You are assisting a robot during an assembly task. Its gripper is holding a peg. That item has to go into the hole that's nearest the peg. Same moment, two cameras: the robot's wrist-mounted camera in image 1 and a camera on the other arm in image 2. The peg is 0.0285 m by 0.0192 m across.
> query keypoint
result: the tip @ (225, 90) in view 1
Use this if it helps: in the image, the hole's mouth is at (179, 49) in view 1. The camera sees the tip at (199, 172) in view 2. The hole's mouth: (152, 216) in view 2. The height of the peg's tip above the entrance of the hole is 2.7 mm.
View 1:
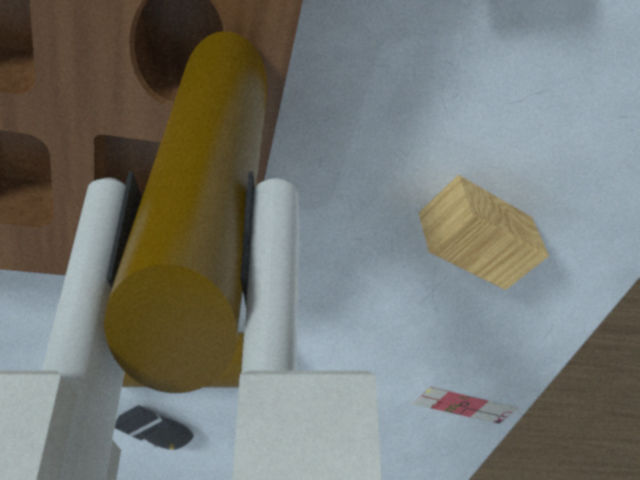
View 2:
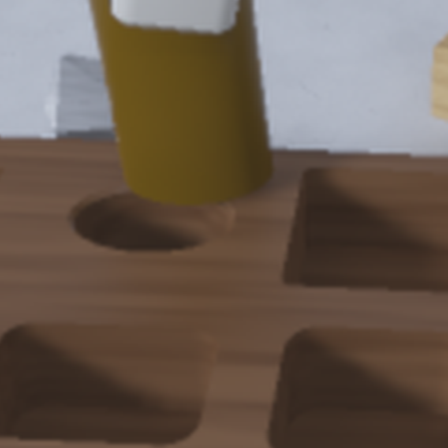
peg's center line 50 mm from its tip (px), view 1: (194, 229)
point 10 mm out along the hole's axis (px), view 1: (175, 72)
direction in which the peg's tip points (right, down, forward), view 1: [0.00, -0.65, 0.76]
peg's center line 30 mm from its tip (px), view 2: (178, 43)
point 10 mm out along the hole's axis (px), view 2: (148, 172)
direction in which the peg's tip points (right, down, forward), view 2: [0.00, 0.78, 0.62]
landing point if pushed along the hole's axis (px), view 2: (200, 183)
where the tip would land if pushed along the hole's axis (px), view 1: (225, 84)
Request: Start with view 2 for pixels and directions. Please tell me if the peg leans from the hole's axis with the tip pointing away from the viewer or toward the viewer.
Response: away
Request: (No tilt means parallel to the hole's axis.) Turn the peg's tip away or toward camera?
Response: toward
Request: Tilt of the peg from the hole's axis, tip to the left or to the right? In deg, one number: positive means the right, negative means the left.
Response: +4
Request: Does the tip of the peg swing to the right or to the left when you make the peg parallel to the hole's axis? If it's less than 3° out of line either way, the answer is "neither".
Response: left
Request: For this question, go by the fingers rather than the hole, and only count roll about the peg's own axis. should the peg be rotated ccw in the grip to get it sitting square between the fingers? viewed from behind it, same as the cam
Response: yes
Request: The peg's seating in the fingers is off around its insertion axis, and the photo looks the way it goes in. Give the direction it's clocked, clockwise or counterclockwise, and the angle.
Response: clockwise, 10°
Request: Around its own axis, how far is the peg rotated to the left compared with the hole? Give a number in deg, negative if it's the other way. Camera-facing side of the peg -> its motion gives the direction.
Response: -3
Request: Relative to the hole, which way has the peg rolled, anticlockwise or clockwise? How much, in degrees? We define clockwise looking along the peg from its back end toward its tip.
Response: anticlockwise, 3°
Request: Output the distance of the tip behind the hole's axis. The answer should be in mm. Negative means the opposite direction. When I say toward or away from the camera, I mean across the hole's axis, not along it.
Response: +9.2
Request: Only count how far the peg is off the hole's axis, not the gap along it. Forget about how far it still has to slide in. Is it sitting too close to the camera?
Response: No
